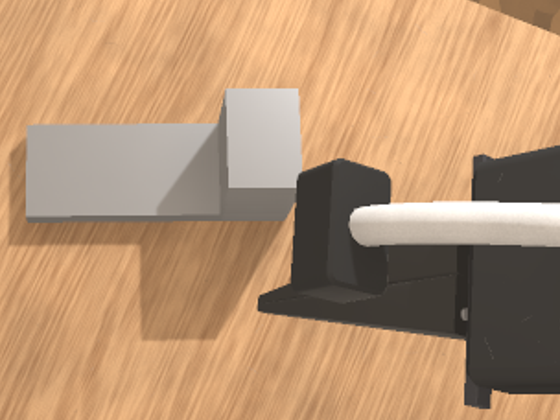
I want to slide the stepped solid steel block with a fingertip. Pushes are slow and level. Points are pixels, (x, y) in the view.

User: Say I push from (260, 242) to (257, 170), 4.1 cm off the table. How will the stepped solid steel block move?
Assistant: It slides, and turns counterclockwise by about 15° (seen from above).
